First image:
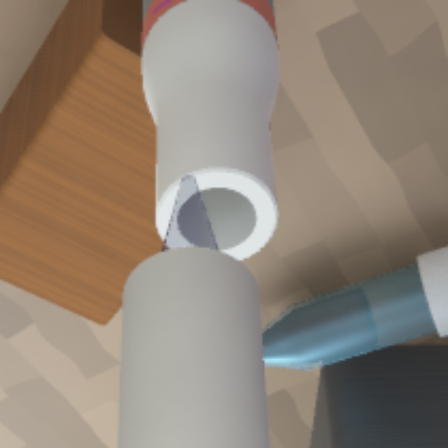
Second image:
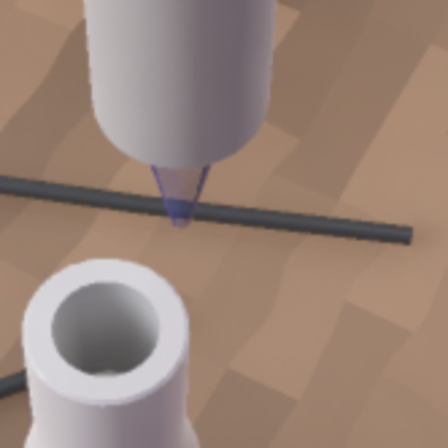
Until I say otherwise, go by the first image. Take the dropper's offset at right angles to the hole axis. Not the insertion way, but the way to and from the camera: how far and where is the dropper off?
10.9 mm too close to the camera

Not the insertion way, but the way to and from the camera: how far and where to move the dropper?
10.9 mm farther from the camera

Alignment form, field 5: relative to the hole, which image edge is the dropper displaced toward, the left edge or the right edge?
Left edge
